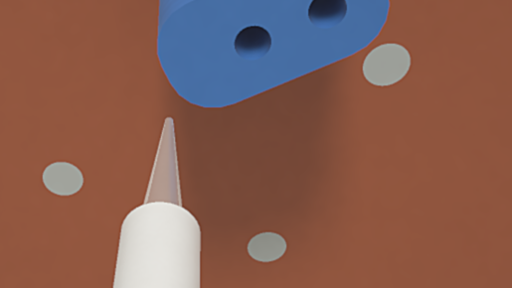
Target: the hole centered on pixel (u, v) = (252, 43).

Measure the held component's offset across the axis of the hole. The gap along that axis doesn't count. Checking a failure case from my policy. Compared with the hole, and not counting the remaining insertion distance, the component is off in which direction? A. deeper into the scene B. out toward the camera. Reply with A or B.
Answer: A
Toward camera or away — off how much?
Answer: 1.1 mm away from the camera.
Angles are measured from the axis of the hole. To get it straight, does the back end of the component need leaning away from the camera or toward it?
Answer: Away from the camera
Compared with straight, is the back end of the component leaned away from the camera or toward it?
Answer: Toward the camera
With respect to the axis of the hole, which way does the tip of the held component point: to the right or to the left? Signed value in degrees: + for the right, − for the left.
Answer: 1.4
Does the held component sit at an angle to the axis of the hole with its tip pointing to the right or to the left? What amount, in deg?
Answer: right, 1.4°
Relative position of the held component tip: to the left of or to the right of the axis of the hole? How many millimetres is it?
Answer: left, 14.2 mm
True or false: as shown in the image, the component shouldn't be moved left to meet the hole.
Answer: True
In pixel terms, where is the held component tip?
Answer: (169, 120)
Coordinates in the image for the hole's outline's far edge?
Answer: (253, 59)
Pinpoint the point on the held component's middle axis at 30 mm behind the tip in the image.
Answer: (160, 242)
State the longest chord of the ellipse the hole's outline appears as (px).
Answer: 38 px
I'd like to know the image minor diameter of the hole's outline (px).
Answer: 34 px
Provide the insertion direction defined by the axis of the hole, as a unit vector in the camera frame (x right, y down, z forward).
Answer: [0.05, -0.65, 0.76]
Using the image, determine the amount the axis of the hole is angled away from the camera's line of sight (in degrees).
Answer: 25.8°
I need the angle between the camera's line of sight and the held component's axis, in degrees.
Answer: 29.3°
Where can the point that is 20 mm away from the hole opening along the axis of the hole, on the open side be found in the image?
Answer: (262, 101)
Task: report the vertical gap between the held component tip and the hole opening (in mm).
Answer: 21.4 mm
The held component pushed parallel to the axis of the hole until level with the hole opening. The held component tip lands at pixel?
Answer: (170, 56)
